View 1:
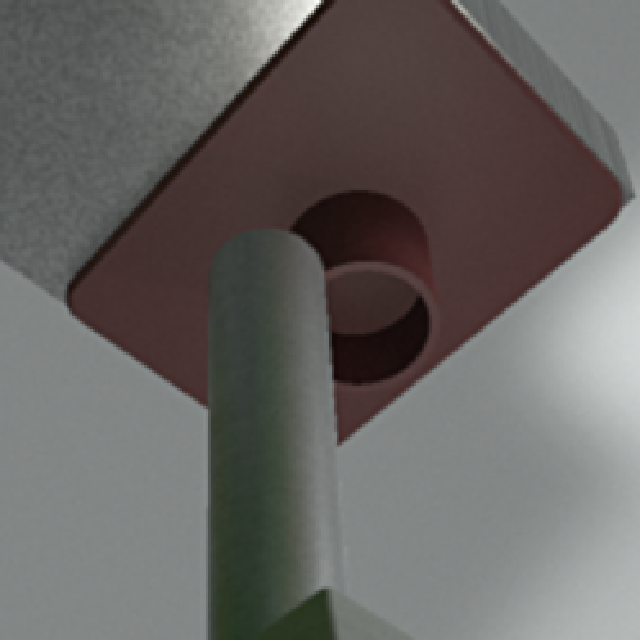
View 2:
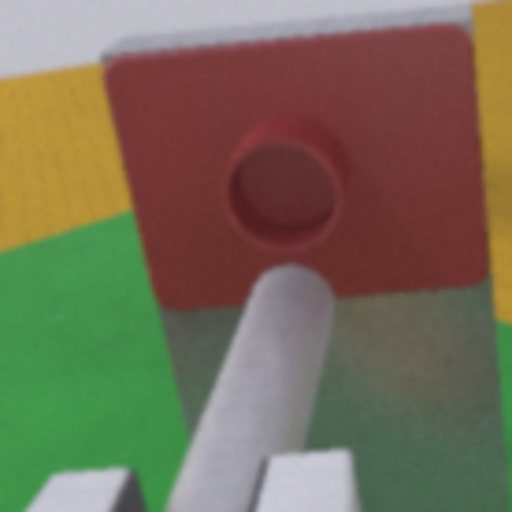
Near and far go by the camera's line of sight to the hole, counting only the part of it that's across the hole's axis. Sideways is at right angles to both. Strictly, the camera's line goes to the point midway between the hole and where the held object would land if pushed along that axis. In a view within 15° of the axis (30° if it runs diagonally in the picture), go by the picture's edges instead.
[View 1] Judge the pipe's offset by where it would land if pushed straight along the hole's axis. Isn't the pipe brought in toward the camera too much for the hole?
Yes
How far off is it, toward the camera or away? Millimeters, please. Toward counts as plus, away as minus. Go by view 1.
+13.1 mm
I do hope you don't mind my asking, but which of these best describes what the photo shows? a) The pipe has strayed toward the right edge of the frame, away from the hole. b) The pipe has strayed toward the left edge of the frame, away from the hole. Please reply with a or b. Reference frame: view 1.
b
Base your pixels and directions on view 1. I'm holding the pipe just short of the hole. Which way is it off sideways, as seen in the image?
Left.
